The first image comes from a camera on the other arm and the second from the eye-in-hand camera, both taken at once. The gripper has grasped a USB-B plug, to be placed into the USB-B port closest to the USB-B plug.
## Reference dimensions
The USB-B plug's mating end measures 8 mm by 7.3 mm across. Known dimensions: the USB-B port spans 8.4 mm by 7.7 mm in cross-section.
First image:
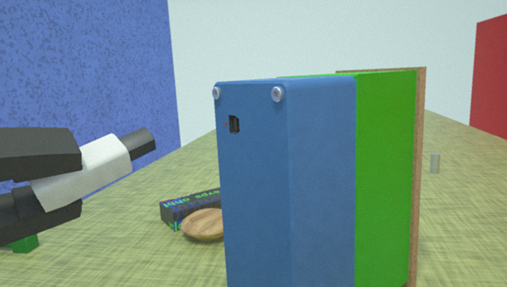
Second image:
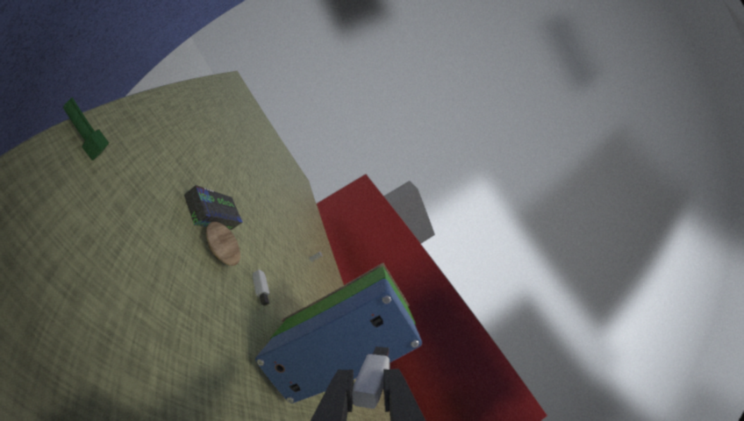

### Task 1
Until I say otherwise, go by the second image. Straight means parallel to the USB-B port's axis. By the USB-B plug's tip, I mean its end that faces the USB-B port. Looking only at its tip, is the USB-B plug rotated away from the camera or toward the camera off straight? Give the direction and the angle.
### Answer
Toward the camera, 7°
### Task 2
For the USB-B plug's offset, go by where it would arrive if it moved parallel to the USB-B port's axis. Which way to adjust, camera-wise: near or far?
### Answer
Near.
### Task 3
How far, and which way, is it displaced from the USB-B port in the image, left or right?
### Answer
2 mm right
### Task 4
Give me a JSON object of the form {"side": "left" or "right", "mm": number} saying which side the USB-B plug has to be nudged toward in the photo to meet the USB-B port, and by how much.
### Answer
{"side": "left", "mm": 2}
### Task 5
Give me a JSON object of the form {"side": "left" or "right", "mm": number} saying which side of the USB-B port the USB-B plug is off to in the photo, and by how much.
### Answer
{"side": "right", "mm": 2}
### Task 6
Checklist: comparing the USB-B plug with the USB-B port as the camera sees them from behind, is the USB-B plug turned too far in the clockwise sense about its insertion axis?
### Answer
Yes
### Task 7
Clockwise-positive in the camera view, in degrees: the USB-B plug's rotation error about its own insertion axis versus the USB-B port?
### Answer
30°
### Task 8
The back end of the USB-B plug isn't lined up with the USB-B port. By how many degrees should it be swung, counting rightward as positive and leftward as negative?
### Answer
+15°
